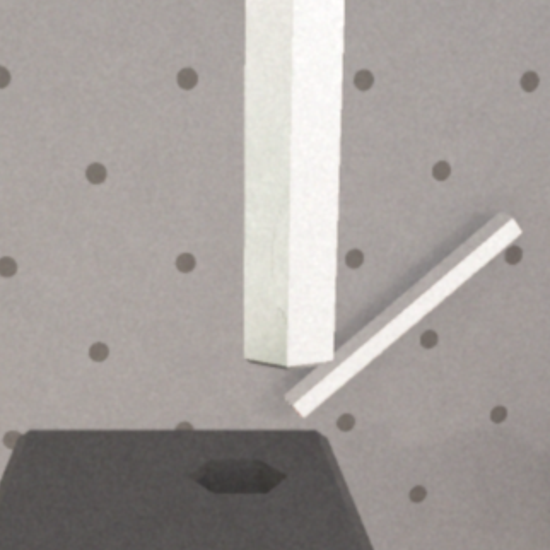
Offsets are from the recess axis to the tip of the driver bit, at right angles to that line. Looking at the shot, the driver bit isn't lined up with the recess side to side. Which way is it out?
Right
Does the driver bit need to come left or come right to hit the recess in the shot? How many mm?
Left, 3.8 mm
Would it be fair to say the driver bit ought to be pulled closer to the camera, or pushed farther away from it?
pushed
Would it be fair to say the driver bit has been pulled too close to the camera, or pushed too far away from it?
pulled
